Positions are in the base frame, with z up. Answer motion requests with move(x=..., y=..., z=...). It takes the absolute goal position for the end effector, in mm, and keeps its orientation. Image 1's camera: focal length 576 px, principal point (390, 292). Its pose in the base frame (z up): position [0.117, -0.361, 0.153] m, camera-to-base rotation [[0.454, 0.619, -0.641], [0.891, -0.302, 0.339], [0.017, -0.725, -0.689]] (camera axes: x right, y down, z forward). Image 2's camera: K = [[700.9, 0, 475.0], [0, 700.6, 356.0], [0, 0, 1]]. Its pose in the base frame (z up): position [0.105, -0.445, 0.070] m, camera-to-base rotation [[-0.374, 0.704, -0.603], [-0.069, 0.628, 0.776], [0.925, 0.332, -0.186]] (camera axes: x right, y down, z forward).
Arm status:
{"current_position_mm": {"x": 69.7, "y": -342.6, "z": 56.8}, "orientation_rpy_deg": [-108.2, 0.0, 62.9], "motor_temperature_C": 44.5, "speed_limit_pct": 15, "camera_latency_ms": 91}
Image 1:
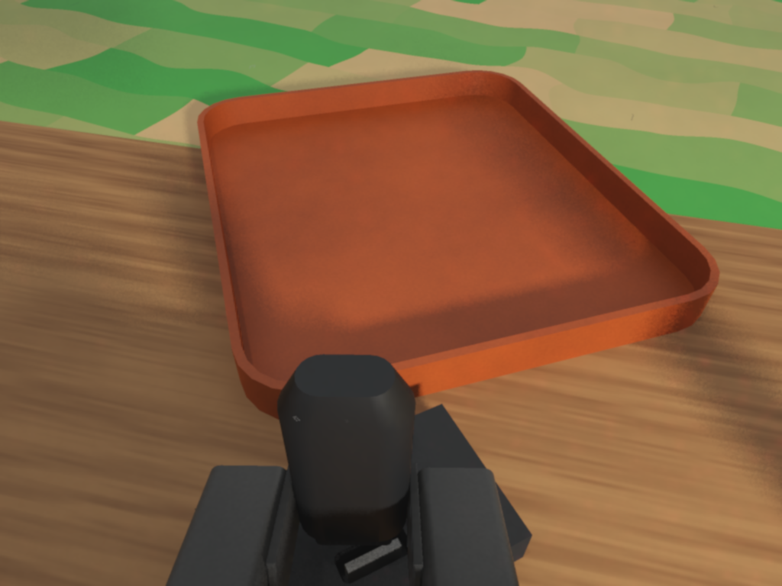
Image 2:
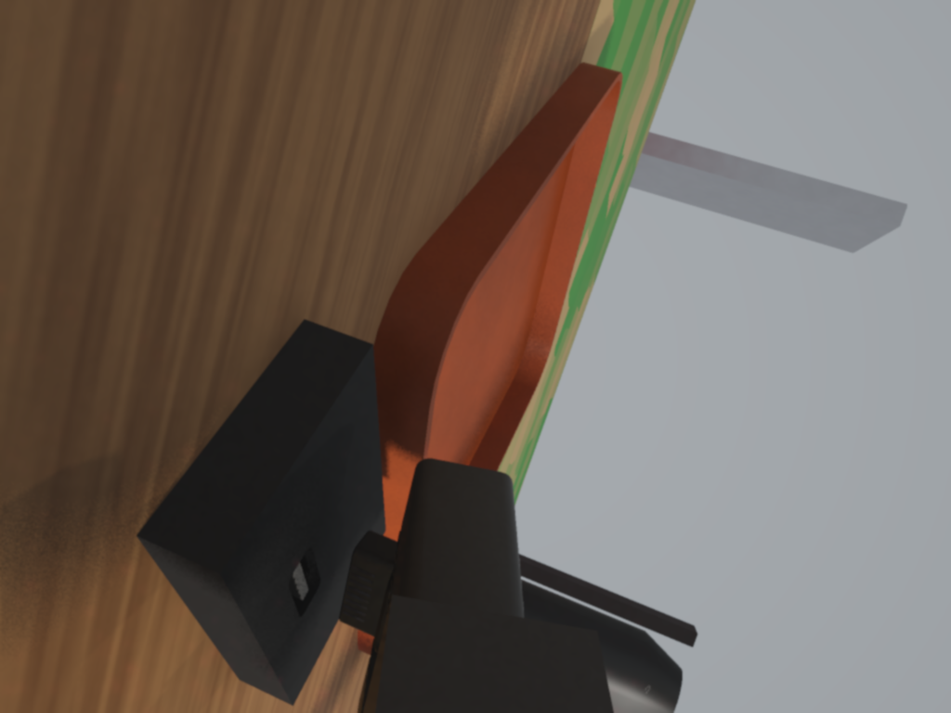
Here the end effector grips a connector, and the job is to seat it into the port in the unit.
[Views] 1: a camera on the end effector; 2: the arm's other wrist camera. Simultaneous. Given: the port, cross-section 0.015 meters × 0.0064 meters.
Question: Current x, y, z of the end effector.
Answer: {"x": 69.7, "y": -342.6, "z": 56.8}
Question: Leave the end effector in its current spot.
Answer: move(x=69.7, y=-342.6, z=56.8)
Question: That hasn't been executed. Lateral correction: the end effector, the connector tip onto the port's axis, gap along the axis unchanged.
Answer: move(x=72.8, y=-340.1, z=56.8)
